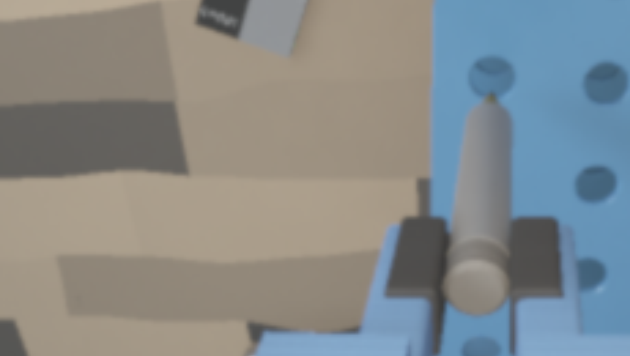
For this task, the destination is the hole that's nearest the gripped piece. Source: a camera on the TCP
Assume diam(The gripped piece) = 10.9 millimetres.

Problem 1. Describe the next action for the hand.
It's lined up and straight, so push it straight in.
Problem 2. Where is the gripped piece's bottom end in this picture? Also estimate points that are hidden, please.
(491, 93)
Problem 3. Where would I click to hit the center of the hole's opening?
(492, 78)
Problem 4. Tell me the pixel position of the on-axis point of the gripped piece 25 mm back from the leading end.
(488, 134)
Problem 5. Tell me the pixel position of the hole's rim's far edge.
(491, 99)
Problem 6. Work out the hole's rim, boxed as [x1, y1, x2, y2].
[470, 57, 515, 99]
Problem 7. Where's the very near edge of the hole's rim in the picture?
(494, 57)
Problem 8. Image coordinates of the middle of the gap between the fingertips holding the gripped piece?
(480, 248)
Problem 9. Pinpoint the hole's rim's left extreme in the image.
(470, 76)
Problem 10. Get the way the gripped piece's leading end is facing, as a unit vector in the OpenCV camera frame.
[0.00, -0.47, 0.88]
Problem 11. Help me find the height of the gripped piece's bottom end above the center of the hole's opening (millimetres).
10.5 mm
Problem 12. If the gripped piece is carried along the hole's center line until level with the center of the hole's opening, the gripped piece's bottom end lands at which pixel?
(493, 78)
